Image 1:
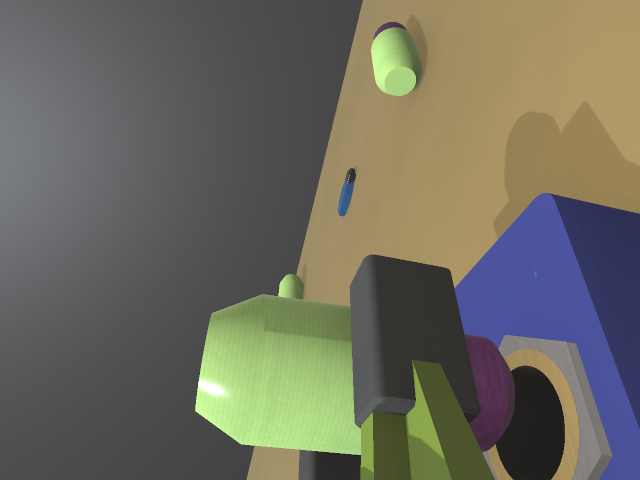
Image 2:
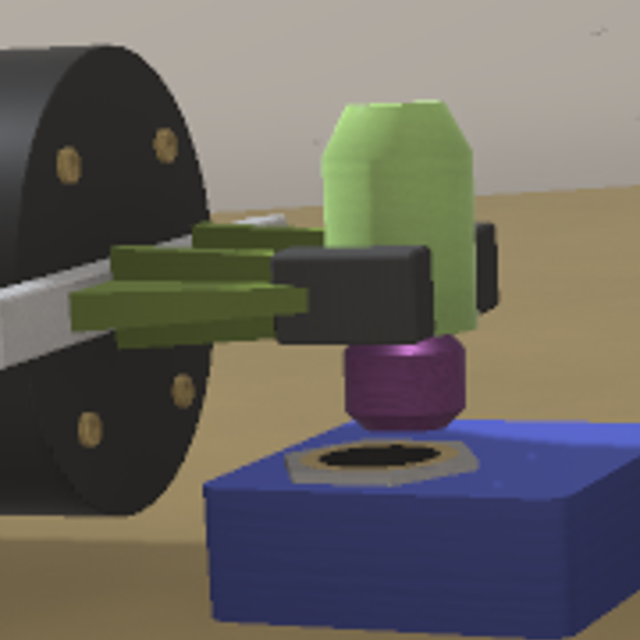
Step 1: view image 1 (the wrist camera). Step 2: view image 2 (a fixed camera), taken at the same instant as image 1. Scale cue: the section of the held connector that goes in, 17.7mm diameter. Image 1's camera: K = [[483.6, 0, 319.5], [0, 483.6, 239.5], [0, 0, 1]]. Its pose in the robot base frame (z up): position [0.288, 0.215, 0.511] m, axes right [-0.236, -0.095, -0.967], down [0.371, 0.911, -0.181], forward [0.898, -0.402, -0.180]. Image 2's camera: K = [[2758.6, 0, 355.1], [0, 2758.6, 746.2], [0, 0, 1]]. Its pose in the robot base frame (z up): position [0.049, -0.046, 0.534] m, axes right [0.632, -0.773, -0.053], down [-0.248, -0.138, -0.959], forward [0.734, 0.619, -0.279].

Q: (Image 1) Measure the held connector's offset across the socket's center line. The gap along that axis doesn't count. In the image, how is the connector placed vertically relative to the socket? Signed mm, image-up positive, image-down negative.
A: +4.0 mm

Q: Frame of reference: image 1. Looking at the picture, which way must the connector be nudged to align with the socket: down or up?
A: Down

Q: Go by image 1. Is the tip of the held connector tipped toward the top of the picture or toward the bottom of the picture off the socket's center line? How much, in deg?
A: up, 1 degree

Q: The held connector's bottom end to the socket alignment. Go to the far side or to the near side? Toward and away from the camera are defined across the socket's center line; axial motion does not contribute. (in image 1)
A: near side

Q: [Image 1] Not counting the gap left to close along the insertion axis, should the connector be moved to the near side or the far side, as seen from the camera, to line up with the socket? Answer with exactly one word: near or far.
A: near

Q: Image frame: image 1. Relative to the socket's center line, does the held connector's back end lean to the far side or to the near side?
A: far side
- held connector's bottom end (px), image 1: x=493, y=393
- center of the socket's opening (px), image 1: x=525, y=424
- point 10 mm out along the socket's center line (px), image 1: x=466, y=417
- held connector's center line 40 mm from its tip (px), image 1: x=244, y=365
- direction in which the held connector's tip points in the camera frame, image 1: [0.98, 0.15, 0.15]
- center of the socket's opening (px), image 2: x=379, y=456
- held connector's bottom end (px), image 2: x=406, y=427
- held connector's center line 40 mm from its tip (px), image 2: x=397, y=146
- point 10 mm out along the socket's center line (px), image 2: x=375, y=388
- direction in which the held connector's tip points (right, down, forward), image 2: [0.04, 0.97, 0.24]
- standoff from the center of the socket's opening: 4.4 mm
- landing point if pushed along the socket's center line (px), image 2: x=407, y=456
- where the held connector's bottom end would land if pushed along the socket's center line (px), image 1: x=517, y=397

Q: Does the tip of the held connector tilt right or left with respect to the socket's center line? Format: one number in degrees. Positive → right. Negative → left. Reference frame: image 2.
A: -1
